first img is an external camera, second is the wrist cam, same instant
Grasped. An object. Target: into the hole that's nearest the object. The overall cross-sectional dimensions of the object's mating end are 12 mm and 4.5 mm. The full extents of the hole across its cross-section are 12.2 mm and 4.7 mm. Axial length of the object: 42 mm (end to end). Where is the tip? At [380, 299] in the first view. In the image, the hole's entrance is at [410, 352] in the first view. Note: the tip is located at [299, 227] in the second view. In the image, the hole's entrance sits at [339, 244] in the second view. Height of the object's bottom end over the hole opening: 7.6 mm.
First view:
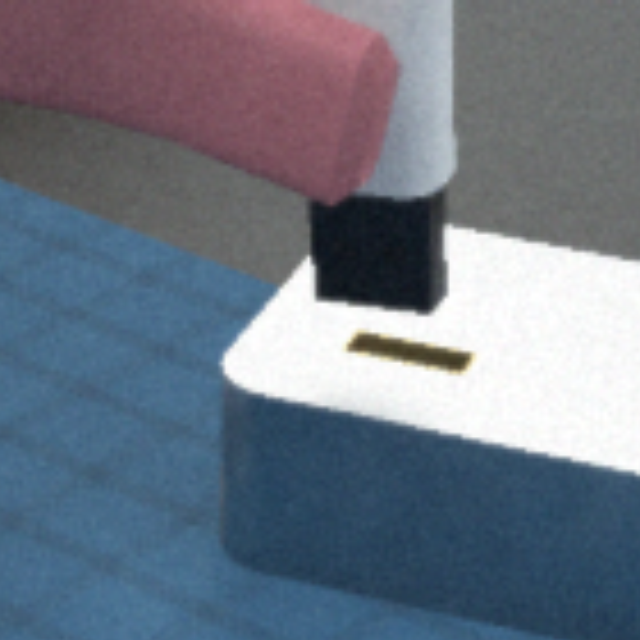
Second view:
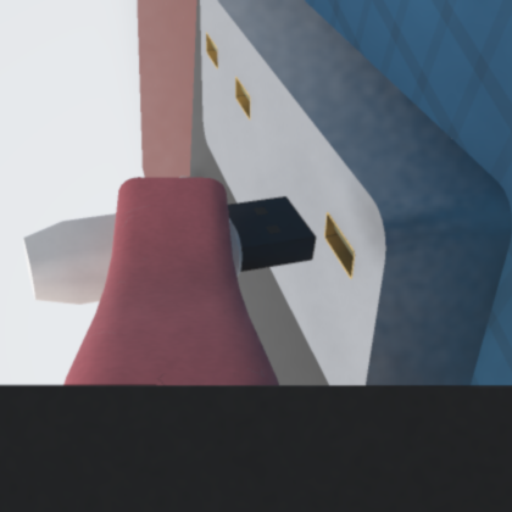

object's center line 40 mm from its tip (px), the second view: [41, 266]
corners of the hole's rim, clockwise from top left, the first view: [358, 330], [476, 354], [462, 374], [343, 350]

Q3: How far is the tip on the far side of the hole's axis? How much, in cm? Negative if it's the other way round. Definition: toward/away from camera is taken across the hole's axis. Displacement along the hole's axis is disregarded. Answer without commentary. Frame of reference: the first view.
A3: -0.49

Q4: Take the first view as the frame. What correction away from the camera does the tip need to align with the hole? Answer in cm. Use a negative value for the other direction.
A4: 0.49
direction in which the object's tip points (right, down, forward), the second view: [0.96, -0.17, 0.24]
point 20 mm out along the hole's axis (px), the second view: [220, 262]
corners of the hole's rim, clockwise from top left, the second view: [327, 213], [354, 253], [351, 277], [325, 236]
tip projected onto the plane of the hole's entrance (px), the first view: [375, 373]

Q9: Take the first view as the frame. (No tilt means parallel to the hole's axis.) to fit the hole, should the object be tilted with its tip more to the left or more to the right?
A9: left

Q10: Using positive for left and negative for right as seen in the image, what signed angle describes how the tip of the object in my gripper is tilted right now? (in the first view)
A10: -5.3°
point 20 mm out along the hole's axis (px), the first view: [424, 151]
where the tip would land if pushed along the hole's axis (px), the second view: [346, 220]
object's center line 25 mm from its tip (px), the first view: [370, 32]

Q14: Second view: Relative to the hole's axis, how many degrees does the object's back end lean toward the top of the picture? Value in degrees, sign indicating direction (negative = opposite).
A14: -0.5

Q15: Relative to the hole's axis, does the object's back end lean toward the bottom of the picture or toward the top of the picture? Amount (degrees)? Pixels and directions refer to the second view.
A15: down, 0.5 deg
